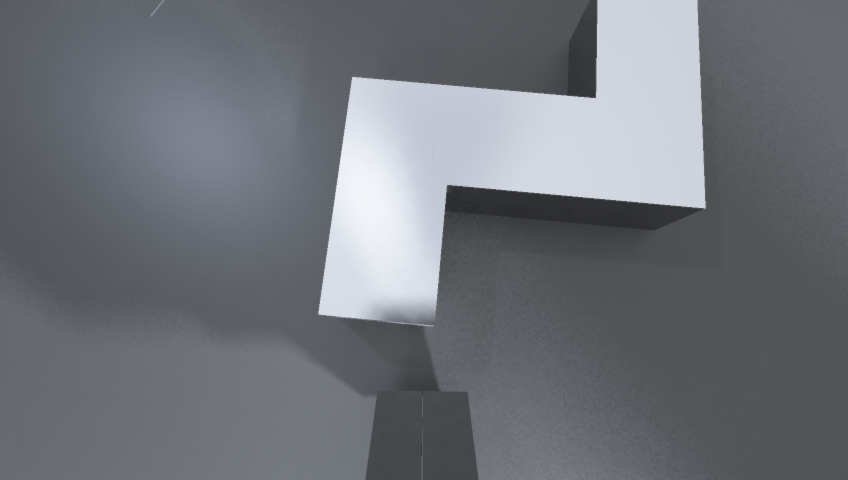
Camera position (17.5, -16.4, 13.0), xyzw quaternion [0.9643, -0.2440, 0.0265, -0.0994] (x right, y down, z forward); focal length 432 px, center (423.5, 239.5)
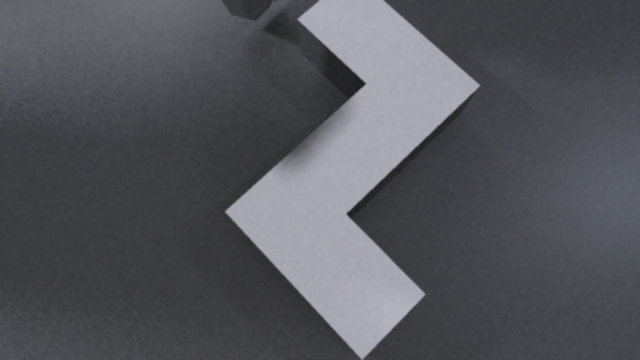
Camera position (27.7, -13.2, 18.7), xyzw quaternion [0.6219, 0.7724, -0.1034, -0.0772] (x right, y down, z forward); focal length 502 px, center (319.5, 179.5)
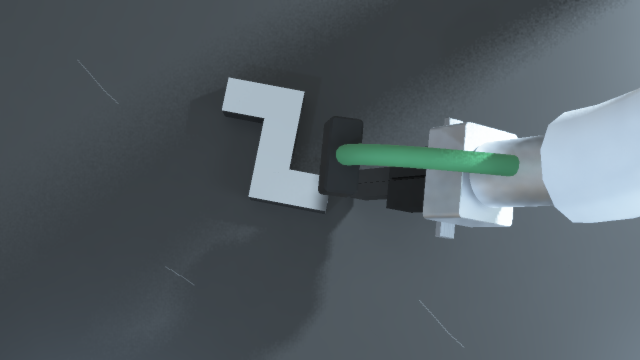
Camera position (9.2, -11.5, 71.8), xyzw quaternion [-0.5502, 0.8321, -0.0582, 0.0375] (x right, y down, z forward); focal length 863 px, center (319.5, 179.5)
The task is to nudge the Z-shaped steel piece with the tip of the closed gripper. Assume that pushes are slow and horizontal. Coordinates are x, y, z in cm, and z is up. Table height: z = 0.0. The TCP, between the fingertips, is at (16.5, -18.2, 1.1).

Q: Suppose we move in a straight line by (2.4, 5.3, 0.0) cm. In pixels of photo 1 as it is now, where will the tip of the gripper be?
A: (407, 198)

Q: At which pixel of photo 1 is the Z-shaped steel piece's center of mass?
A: (513, 158)

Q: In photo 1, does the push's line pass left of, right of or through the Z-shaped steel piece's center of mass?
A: Left of it

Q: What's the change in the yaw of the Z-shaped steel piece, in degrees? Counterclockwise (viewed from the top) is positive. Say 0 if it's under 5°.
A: -22
